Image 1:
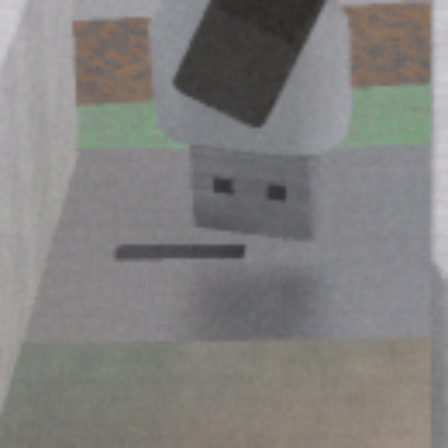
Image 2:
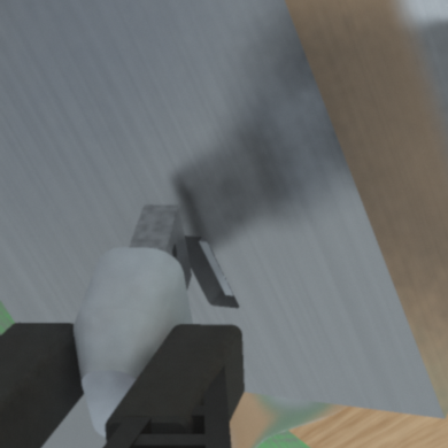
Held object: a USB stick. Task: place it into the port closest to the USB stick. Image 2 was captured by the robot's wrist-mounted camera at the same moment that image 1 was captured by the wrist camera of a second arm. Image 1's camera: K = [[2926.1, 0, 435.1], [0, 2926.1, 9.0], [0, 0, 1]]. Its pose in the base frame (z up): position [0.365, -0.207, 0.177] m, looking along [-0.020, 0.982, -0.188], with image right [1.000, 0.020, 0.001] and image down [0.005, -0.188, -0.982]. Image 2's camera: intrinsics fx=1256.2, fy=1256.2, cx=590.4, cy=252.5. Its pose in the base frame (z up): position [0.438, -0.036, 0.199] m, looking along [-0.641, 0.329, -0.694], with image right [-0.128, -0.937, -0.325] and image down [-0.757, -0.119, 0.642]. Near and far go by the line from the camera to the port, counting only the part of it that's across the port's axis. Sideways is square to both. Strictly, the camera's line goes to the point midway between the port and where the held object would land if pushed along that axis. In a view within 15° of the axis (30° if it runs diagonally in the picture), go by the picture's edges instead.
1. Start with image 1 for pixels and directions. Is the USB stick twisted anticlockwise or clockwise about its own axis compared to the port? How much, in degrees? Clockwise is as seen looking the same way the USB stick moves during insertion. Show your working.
Across its tip, its midline runs from (199, 215) to (318, 230)
Matched to the port, that would run from (197, 224) to (320, 220)
So it's rolled about 15° clockwise
Final answer: clockwise, 15°
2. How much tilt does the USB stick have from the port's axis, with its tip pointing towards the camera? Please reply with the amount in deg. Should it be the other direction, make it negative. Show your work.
If it were straight, the USB stick would be seen about 75° from end-on
It's seen about 53° from end-on
Its tail end leans 75 - 53 = 22° nearer to the camera, so its tip points further from the camera
Final answer: -22
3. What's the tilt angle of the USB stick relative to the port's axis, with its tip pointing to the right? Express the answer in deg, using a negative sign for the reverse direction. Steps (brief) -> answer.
Tip at (258, 222)
10 mm back along its center line: (254, 139)
If it were straight, that would be at (257, 122)
The difference has a component of 3.8 px to the left
At about 10.38 px/mm, that's 3.8 / 10.38 = 0.4 mm
Its tail end leans asin(0.4 / 10) = 2° that way, so its tip points to the right
Final answer: 2
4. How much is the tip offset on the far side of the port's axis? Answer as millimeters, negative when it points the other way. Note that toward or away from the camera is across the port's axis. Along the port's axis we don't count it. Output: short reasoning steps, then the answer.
Image 1: tip at (258, 222), port at (180, 251)
Image 2: tip at (168, 240), port at (207, 272)
Let g be the gap along the axis, d the offset away from image 1's camera, and s the offset to the right in image 1
s ≈ 7.7 mm
In image 1 it looks 2.7 mm out along the axis: 0.96 g + 0.27 d = 2.7
In image 2 it looks -6.4 mm across the axis (right is positive): -0.64 d - 0.77 s = -6.4
Solving: g = 2.6 mm, d = 0.7 mm
Final answer: 0.7
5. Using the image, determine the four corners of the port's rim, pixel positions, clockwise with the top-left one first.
(116, 245), (245, 244), (245, 258), (113, 259)
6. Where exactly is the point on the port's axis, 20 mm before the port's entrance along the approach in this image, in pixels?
(177, 50)
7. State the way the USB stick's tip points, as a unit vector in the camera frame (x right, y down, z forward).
[0.01, 0.84, 0.55]
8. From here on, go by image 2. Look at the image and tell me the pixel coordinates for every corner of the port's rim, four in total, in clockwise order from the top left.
(173, 234), (205, 237), (240, 308), (209, 305)
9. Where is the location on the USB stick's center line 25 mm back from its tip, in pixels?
(124, 378)
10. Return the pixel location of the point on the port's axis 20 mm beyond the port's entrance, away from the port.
(121, 377)
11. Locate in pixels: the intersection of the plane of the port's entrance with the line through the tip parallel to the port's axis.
(179, 227)
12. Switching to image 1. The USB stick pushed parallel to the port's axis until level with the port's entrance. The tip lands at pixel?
(258, 248)
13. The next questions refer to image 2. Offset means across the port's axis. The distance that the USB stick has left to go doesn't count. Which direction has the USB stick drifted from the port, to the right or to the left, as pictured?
It has drifted to the left.
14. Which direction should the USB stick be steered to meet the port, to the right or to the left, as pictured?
It should be steered to the right.
